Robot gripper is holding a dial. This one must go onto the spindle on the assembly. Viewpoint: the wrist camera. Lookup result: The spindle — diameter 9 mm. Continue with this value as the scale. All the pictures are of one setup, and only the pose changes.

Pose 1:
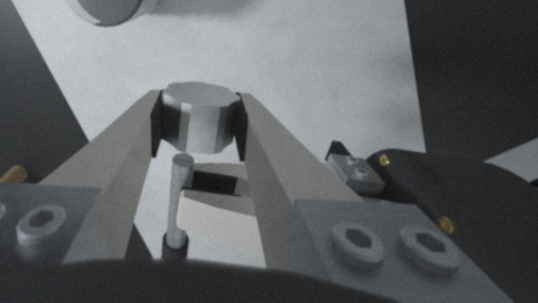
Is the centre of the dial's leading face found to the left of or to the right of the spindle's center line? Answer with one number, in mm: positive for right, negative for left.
4.0

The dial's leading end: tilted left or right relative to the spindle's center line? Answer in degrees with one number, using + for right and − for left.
0

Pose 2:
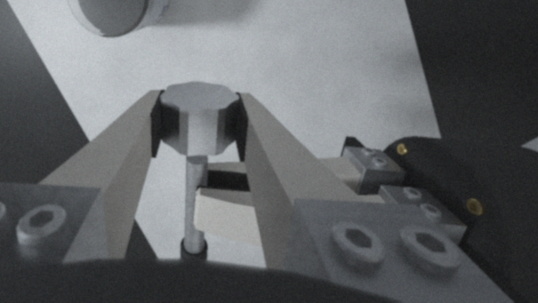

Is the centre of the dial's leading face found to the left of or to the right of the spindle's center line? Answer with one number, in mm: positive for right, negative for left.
0.0

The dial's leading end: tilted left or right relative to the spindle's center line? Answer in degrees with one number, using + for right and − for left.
0

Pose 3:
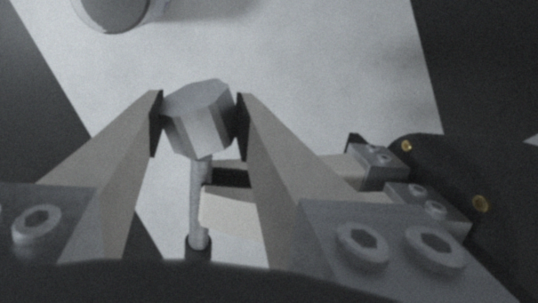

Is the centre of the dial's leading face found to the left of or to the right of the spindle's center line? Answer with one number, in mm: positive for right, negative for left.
1.7

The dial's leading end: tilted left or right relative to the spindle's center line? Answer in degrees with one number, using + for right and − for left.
21

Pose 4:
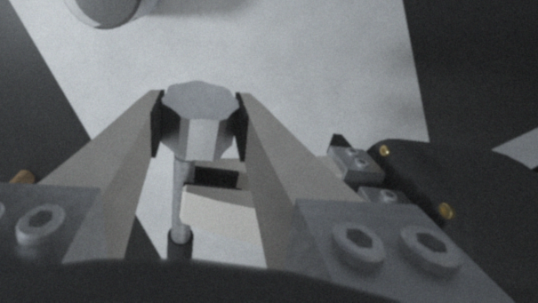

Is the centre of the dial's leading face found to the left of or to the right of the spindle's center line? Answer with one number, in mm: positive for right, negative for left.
4.1

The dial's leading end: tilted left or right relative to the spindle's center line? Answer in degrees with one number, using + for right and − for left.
-2

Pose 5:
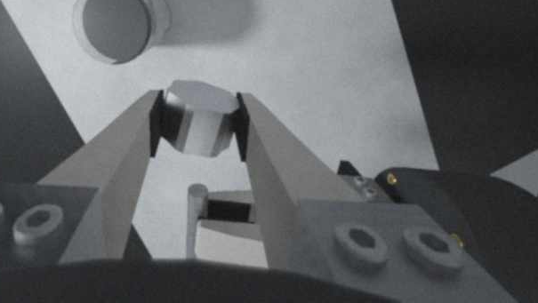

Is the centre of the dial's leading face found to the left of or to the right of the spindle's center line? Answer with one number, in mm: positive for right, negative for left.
-2.6

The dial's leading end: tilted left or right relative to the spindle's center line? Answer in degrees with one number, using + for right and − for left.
-13

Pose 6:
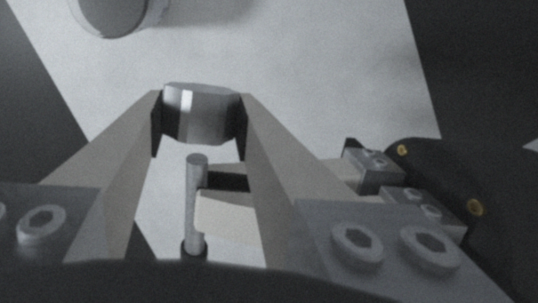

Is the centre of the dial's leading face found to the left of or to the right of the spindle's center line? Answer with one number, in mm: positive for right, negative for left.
-0.6

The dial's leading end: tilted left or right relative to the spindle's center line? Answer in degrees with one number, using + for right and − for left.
-5

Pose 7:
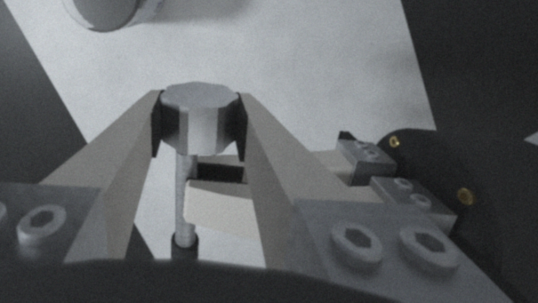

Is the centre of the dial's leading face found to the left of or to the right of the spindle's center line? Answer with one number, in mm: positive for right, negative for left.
4.2

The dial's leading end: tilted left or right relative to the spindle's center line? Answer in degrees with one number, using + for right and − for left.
0
